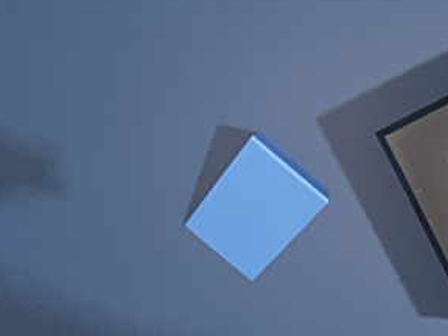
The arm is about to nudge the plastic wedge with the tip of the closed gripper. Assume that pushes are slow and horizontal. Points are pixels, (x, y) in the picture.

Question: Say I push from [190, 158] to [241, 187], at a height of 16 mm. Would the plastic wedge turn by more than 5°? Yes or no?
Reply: No
